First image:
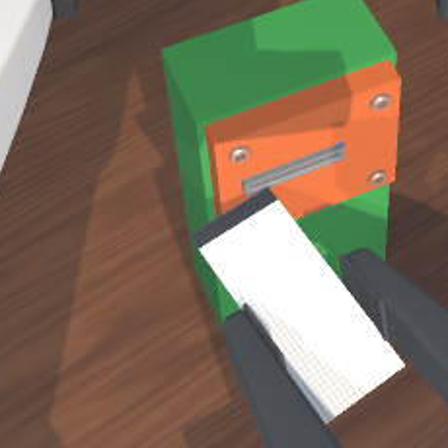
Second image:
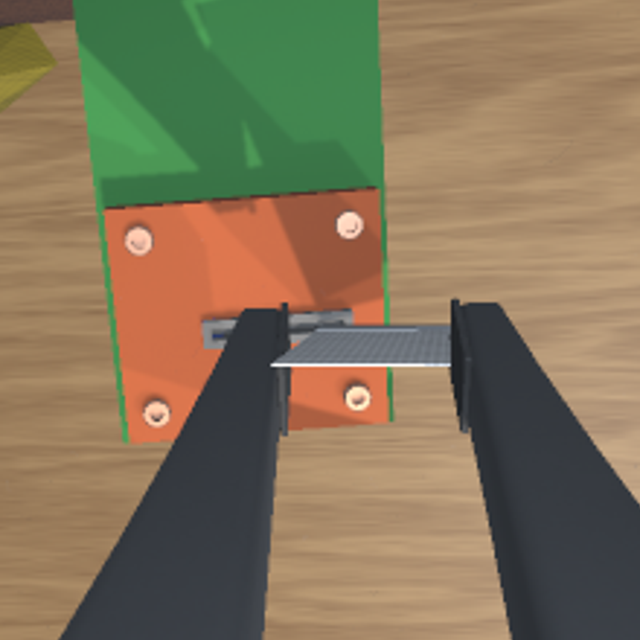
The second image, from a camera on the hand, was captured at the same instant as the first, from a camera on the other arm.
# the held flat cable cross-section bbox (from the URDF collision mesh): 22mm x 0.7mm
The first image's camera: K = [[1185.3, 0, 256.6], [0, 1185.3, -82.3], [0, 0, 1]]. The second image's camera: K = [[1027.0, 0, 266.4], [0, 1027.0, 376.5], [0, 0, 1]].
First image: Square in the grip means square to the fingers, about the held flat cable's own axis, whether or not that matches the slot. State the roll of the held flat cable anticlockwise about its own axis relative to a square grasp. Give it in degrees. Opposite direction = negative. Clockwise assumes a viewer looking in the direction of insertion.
0

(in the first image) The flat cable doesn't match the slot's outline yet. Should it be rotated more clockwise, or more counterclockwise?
It should be rotated more counterclockwise.

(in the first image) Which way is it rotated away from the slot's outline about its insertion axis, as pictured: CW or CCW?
CW

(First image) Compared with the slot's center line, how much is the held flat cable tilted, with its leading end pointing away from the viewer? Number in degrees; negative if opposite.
-11

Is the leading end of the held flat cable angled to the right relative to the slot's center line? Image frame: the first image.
No

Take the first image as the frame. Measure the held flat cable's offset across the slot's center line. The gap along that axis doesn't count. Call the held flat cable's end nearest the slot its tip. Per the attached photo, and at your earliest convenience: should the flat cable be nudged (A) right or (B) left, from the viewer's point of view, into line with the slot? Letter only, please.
A

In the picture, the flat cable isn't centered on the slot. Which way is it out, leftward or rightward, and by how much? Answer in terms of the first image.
Leftward, 18.0 mm
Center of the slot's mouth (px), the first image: (295,171)
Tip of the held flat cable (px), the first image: (229,211)
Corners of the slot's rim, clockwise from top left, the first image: (251,186), (339,153), (339,157), (251,190)
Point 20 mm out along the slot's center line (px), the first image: (331,239)
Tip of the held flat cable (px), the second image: (386,326)
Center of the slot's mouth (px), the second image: (278,330)
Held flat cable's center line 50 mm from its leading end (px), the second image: (360,364)
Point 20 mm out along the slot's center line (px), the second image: (285,358)
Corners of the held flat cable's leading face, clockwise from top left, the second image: (324,324), (450,324), (450,328), (324,328)
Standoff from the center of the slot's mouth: 3.6 mm
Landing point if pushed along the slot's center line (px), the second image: (383,321)
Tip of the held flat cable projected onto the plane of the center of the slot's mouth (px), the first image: (223,199)
